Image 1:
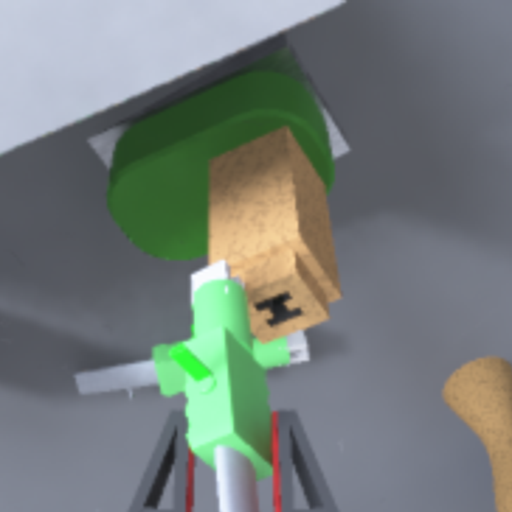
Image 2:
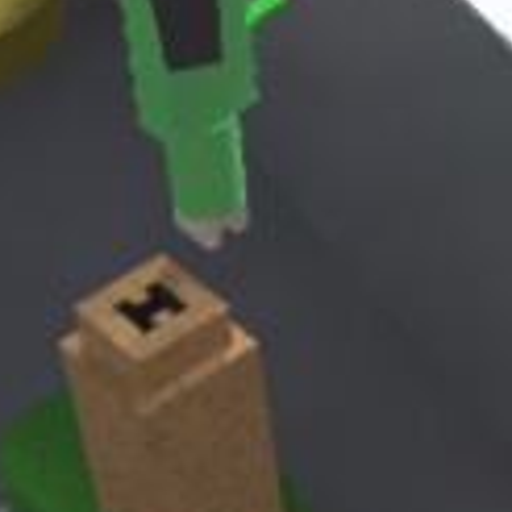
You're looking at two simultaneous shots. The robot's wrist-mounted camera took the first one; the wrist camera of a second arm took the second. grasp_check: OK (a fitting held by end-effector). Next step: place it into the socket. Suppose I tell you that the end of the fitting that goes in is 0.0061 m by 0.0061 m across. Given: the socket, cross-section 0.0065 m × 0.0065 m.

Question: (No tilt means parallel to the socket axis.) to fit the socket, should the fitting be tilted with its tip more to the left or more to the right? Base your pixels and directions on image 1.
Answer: right

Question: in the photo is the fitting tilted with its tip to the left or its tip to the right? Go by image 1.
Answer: left

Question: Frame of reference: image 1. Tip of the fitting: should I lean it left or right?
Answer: Right.

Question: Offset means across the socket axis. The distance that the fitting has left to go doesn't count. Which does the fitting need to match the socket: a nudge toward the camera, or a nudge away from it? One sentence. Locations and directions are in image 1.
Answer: It needs a nudge away from the camera.

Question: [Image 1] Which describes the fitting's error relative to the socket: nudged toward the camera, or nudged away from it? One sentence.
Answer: It's nudged toward the camera.

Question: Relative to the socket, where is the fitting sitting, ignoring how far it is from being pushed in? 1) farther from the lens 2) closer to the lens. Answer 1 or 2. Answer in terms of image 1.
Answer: 2

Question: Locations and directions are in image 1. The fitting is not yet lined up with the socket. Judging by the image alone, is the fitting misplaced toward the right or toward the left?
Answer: Toward the left

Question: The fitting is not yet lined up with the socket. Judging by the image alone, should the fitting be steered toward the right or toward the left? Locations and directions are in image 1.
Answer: Toward the right

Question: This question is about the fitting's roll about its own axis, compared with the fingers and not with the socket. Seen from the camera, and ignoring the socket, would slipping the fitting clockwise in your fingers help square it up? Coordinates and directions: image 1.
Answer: Yes

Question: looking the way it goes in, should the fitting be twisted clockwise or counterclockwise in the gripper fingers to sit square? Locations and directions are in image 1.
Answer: clockwise

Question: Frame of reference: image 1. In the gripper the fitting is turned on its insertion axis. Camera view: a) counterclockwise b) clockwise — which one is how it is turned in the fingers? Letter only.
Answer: a
